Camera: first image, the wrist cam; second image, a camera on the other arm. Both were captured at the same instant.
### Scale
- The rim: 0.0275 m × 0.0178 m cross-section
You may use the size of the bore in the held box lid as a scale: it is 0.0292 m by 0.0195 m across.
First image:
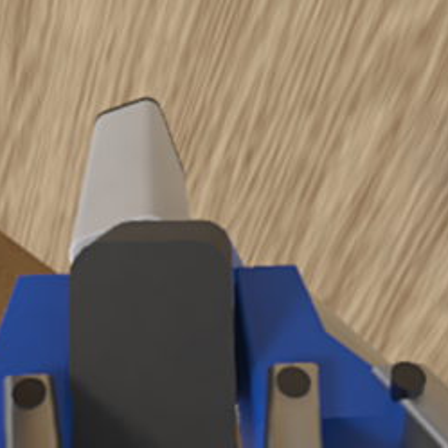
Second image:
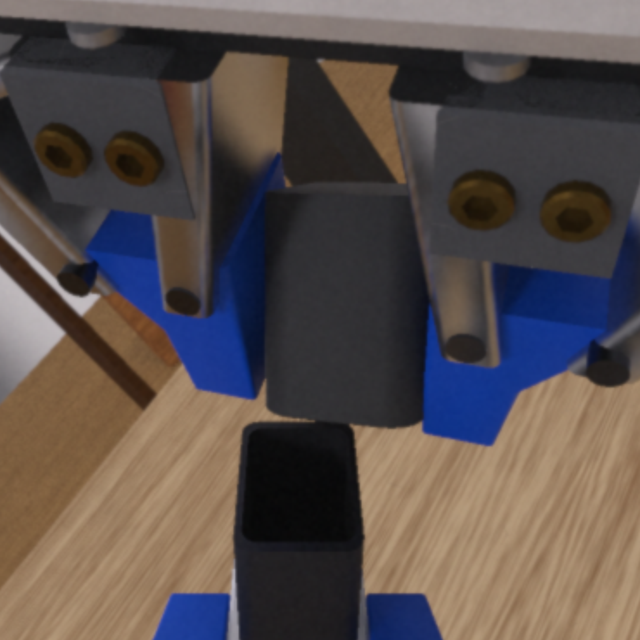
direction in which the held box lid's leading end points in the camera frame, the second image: [-0.01, 0.97, 0.25]
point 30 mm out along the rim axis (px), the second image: [299, 303]
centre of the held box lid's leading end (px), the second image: [361, 389]
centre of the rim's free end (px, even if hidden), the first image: [136, 358]

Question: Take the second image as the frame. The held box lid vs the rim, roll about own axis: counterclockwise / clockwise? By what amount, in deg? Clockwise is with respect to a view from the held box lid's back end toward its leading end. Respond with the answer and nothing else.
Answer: clockwise, 18°

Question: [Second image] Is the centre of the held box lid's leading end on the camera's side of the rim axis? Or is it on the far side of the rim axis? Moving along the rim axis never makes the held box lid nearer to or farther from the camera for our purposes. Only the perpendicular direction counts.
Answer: far side

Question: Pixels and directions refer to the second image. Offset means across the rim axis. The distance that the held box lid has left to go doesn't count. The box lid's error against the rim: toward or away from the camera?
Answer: Away
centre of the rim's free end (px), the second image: [298, 480]
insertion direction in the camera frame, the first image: [-0.03, -0.16, 0.99]
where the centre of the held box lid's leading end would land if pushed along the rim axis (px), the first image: [166, 291]
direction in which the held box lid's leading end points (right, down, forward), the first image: [0.08, 0.15, 0.99]
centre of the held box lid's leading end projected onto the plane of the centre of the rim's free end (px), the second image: [358, 434]
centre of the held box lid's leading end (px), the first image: [167, 317]

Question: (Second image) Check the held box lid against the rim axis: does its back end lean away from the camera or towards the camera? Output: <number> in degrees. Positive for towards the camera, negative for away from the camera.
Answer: -19

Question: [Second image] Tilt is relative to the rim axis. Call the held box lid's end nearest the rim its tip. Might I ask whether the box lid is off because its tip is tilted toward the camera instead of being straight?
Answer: Yes
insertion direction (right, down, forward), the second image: [0.00, 0.84, 0.55]

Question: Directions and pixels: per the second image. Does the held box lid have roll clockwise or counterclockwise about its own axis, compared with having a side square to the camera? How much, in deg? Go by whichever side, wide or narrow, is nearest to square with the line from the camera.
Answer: clockwise, 13°
